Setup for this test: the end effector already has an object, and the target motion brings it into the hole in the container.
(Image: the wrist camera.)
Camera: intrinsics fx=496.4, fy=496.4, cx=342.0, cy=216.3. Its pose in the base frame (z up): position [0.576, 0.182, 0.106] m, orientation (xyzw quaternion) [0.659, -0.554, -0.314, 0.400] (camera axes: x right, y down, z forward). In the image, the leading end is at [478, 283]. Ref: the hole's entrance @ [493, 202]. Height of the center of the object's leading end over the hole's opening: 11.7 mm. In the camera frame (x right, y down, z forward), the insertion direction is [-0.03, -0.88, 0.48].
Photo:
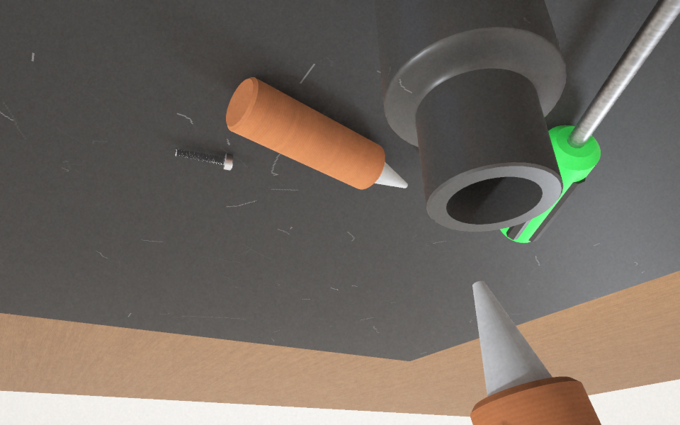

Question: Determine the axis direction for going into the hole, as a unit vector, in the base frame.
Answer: [0.00, 0.00, -1.00]
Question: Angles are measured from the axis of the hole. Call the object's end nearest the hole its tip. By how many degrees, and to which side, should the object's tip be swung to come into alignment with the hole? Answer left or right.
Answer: 11 degrees, right
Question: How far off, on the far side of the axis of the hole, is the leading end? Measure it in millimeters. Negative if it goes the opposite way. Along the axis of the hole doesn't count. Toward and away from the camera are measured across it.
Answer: +6
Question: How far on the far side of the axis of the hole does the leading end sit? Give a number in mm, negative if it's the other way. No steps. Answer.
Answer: +6
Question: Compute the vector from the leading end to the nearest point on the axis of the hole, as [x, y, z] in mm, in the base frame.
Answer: [7.4, -1.3, 0.0]
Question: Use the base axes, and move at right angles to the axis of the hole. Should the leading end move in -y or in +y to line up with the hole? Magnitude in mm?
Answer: 1 mm -y
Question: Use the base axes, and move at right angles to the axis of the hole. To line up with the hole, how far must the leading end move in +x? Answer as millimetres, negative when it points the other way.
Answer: +7
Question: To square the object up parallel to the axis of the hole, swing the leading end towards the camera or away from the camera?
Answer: towards
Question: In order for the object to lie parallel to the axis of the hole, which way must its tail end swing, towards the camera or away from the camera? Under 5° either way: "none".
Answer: none
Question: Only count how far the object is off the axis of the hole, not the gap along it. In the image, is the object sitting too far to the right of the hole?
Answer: No
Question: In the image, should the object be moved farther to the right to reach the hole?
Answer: Yes
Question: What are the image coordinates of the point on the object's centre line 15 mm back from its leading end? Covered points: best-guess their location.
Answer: [513, 371]
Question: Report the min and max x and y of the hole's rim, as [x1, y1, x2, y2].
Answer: [446, 176, 542, 224]
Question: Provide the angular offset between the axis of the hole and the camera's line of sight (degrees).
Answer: 62
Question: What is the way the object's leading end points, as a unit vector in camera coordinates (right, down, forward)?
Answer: [-0.20, -0.81, 0.55]
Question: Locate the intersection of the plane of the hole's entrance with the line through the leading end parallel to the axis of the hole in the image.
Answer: [467, 222]
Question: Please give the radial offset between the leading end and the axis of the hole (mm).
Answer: 8
